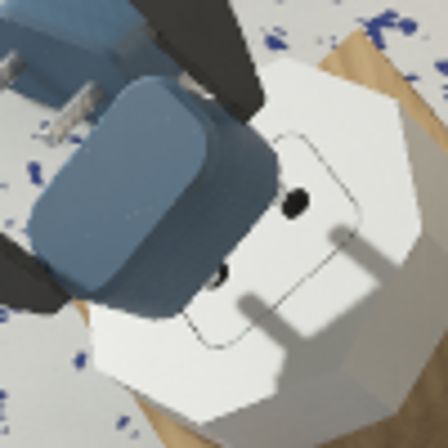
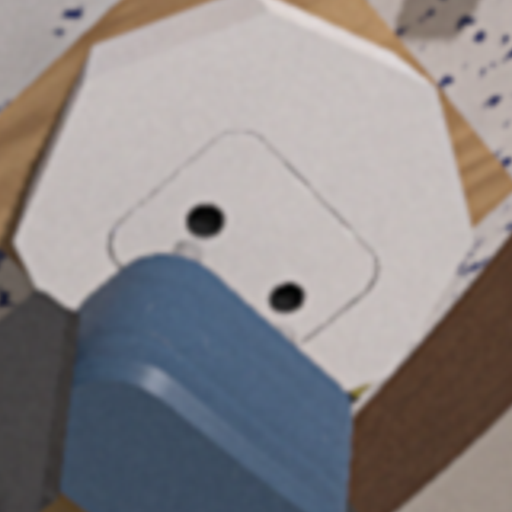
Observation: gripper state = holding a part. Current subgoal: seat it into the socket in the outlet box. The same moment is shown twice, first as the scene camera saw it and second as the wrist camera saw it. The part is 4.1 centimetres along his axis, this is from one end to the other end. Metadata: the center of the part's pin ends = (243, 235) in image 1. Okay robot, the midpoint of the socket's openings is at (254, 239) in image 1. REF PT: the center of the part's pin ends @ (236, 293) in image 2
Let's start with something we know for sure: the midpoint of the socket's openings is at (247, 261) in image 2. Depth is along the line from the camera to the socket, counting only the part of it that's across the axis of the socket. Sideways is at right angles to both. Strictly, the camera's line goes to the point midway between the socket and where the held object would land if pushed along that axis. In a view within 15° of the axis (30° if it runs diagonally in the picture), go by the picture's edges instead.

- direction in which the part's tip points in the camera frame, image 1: [0.44, 0.10, 0.89]
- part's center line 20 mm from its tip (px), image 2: (211, 379)
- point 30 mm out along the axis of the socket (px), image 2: (279, 378)
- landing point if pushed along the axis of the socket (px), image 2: (231, 272)
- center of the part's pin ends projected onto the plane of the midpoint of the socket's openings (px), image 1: (261, 250)
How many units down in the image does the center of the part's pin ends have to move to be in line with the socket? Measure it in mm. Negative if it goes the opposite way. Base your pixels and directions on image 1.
-1
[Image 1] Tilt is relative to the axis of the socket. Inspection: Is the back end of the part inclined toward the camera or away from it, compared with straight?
The back end is inclined 12° toward the camera.
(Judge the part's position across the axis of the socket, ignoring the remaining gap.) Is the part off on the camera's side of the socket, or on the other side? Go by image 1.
the camera's side
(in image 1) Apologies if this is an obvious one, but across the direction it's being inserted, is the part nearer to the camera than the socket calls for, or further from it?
nearer
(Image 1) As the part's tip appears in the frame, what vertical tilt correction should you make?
Tip tilted down
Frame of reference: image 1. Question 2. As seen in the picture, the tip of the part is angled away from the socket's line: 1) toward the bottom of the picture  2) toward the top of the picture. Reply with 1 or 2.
2
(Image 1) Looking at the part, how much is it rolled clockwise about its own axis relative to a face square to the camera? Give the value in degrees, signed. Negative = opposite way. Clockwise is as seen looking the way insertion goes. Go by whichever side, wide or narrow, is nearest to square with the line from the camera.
22
